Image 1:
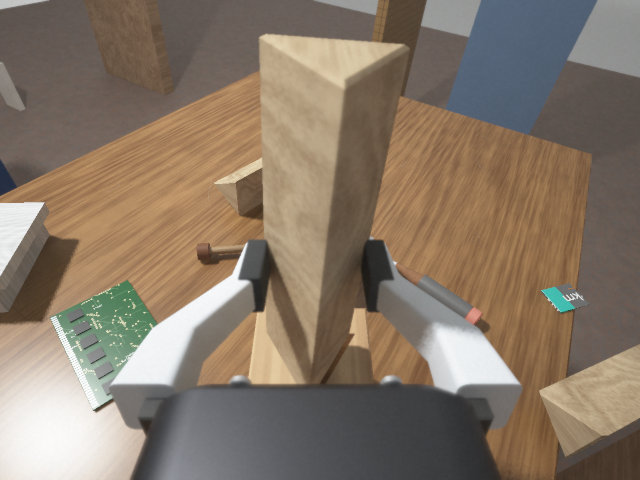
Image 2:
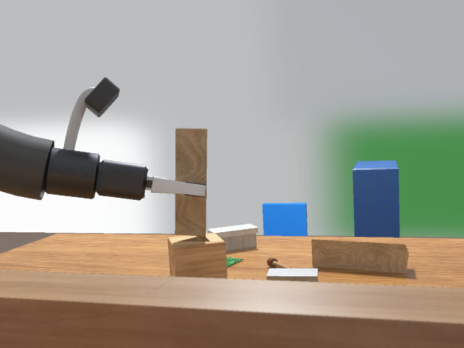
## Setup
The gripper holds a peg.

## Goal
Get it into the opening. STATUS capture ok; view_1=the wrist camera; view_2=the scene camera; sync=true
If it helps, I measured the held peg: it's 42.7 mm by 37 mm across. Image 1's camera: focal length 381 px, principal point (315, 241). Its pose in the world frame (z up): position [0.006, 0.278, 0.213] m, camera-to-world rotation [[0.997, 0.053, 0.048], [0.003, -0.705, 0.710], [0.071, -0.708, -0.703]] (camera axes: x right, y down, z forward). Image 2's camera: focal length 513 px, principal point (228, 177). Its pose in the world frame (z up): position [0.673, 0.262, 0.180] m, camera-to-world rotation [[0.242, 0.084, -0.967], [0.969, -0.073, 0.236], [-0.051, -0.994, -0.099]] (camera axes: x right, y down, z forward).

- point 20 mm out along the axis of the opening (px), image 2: (196, 224)
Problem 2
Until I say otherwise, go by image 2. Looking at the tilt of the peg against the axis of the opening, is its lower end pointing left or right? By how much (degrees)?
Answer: left, 4 deg
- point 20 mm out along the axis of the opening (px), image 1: (315, 333)
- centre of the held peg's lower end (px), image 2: (193, 234)
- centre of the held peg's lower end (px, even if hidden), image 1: (307, 355)
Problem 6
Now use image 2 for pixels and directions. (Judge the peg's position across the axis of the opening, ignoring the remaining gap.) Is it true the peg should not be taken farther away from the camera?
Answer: Yes
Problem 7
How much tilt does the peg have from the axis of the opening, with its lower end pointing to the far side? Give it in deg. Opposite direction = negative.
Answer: -1
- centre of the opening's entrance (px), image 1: (312, 354)
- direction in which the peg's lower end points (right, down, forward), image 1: [-0.07, 0.75, 0.65]
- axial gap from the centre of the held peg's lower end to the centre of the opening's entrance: 7 mm
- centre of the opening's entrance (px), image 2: (197, 239)
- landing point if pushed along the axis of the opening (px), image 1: (306, 362)
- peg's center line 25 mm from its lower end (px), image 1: (310, 324)
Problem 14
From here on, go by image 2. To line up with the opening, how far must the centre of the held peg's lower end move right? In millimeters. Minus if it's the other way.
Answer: 5
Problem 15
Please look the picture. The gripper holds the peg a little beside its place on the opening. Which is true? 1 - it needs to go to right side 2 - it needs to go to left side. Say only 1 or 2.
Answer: 1
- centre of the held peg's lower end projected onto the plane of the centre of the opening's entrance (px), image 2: (193, 239)
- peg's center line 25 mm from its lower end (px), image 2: (193, 215)
